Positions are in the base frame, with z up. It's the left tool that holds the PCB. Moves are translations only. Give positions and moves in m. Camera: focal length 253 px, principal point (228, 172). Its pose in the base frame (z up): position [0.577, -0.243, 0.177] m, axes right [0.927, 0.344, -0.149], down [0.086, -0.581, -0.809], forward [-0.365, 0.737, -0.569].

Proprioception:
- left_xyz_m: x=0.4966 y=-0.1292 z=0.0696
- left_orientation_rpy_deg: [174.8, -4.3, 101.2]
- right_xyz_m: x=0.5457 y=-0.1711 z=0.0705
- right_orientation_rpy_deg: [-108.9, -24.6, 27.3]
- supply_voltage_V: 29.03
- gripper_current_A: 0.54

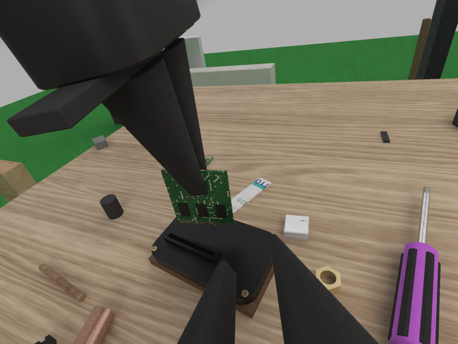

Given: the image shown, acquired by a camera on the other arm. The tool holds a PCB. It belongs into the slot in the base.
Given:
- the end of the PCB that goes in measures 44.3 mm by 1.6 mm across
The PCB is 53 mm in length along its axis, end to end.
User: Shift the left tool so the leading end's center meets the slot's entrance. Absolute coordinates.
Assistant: x=0.4852 y=-0.1413 z=0.0572
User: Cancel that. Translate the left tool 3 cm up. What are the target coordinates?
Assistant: x=0.4966 y=-0.1292 z=0.0996
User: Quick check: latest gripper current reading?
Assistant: 0.54 A
